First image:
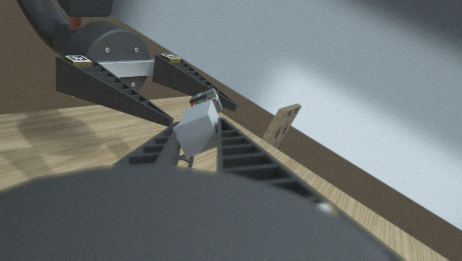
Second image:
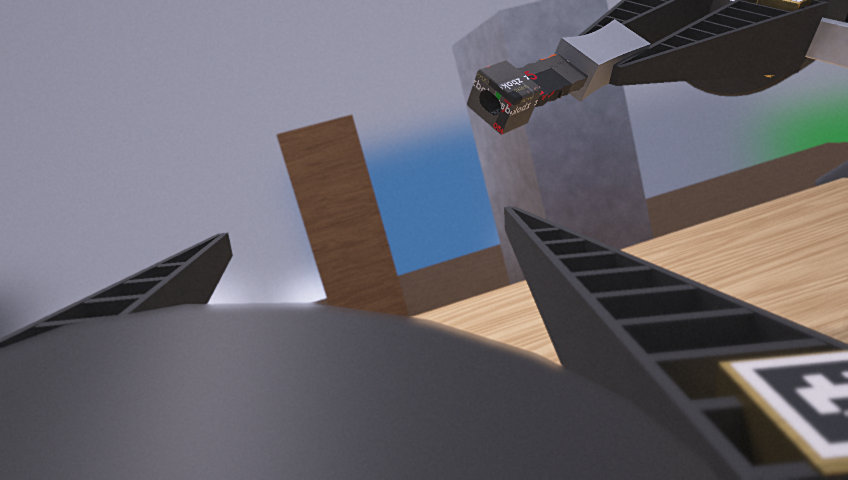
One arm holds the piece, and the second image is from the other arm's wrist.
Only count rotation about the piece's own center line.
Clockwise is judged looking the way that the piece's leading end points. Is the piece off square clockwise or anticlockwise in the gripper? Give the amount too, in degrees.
16.1° anticlockwise
